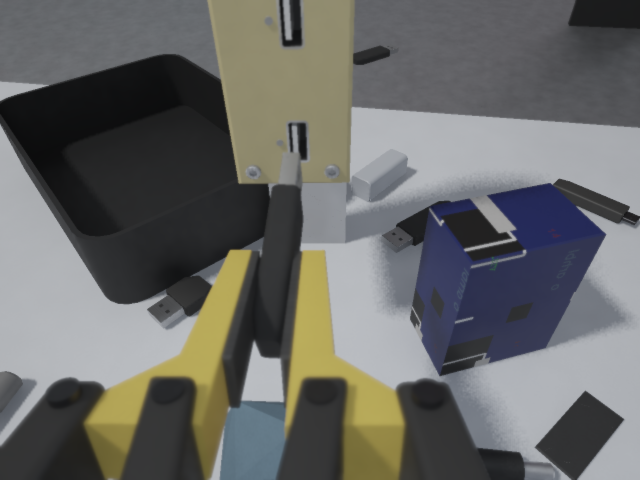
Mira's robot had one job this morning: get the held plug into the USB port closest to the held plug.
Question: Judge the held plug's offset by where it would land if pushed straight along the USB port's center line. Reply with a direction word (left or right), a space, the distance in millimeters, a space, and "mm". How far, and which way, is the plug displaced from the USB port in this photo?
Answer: left 0.7 mm
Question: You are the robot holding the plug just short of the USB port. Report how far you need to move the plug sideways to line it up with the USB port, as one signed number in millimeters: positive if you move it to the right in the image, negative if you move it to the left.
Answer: +0.7 mm
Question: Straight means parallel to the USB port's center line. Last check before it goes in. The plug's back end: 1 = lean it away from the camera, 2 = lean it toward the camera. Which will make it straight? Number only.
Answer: 2
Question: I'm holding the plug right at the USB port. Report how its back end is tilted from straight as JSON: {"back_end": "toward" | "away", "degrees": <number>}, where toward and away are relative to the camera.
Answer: {"back_end": "away", "degrees": 15}
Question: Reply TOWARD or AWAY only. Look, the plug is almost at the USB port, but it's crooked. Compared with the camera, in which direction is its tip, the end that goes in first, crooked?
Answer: TOWARD
